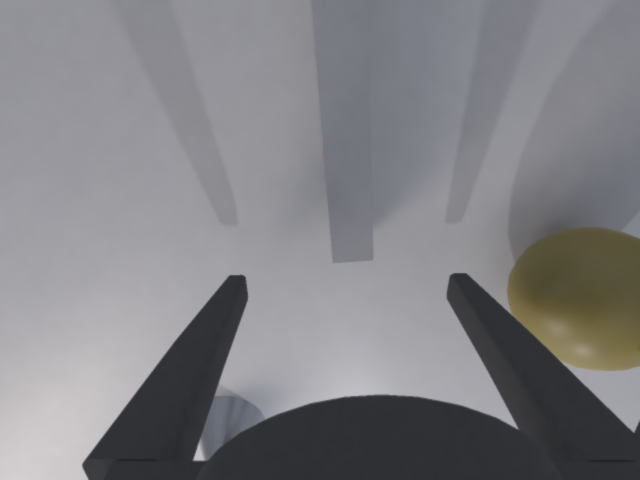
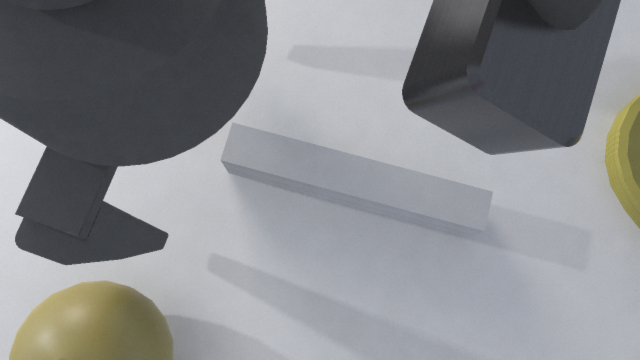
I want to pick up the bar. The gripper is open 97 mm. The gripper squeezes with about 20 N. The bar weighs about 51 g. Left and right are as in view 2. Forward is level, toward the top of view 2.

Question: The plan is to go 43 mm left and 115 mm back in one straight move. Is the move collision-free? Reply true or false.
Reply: false
